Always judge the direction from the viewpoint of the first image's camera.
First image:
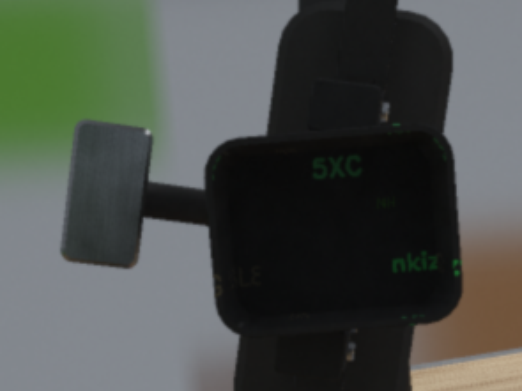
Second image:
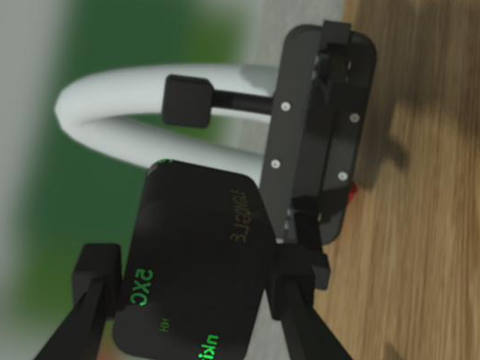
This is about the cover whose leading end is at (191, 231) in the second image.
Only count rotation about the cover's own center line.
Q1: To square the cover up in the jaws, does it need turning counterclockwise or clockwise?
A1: clockwise
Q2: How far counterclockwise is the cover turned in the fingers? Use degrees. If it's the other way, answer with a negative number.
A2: 13
